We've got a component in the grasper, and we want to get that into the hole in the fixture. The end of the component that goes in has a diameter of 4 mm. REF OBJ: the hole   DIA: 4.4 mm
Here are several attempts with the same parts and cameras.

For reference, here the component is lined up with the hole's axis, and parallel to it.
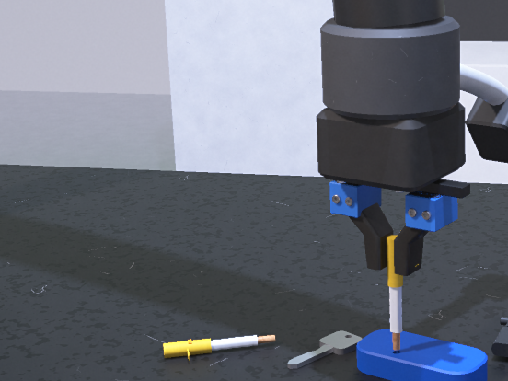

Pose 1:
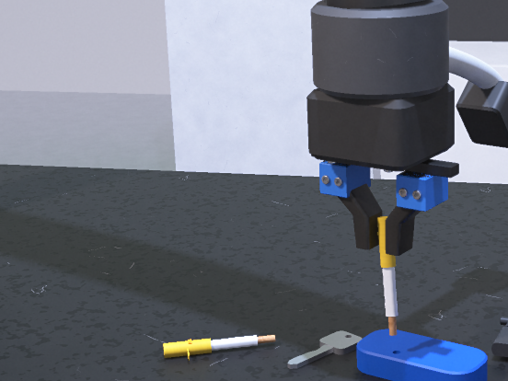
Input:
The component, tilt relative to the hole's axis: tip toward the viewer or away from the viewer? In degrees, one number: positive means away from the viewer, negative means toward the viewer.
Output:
-12
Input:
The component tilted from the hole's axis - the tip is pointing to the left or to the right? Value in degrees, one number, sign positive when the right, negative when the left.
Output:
3
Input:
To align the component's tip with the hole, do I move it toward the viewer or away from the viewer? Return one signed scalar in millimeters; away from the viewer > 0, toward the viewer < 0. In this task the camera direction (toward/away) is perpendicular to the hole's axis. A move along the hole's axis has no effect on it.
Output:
2
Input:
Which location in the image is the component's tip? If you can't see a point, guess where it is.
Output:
(393, 334)
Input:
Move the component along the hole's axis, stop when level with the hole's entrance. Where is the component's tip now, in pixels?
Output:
(393, 354)

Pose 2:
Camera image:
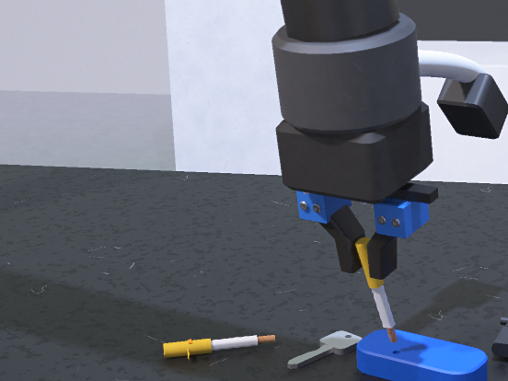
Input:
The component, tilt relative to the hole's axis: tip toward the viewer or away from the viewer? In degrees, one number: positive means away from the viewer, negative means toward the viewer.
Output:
10
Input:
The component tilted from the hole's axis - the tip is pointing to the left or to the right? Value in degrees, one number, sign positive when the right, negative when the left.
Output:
14
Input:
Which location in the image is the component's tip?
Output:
(394, 340)
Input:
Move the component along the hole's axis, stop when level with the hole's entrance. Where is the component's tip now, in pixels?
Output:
(394, 352)
